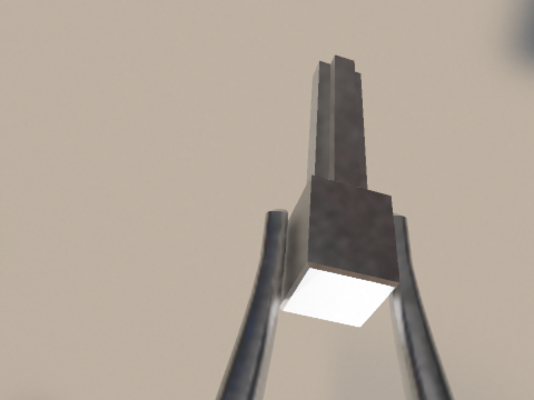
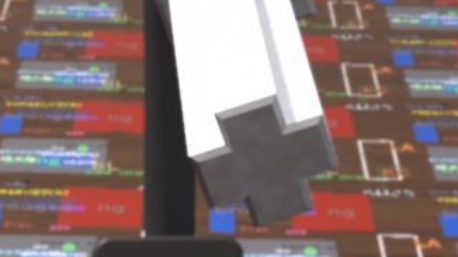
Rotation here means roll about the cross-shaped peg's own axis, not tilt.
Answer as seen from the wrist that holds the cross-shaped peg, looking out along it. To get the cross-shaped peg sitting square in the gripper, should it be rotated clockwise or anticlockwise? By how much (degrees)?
Anticlockwise, 18.5°
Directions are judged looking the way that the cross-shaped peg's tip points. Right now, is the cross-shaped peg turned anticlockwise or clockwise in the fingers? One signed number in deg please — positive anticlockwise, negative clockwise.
-18.5
